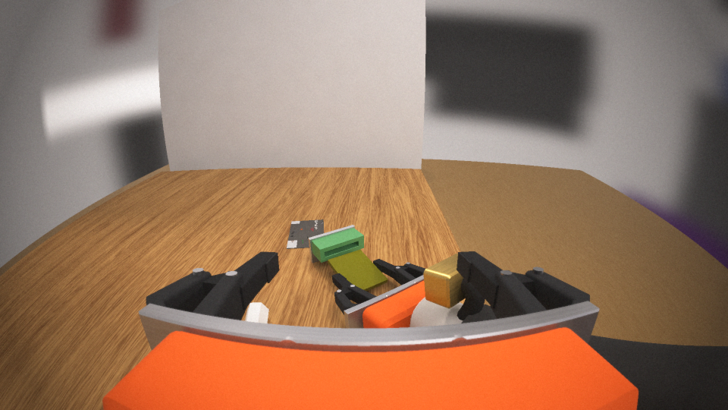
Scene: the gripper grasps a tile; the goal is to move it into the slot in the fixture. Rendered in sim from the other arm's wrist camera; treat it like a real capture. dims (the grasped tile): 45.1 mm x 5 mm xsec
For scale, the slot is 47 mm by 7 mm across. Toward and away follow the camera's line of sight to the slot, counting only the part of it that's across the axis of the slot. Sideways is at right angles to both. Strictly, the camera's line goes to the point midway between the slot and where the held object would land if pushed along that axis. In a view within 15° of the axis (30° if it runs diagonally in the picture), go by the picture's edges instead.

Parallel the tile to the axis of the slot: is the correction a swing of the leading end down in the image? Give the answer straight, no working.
Yes
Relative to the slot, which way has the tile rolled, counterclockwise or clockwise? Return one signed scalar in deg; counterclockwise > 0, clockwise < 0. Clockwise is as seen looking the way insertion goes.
-2
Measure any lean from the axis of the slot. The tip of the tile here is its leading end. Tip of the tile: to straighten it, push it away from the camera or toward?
Away
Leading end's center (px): x=344, y=255
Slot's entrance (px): x=342, y=249
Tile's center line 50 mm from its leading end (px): x=367, y=283
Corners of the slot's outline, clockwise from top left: x=324, y=252, x=358, y=241, x=358, y=246, x=325, y=257
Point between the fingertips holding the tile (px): x=356, y=270
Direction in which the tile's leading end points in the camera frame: [-0.55, -0.49, 0.68]
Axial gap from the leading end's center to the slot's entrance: 9 mm
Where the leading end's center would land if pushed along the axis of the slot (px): x=340, y=252
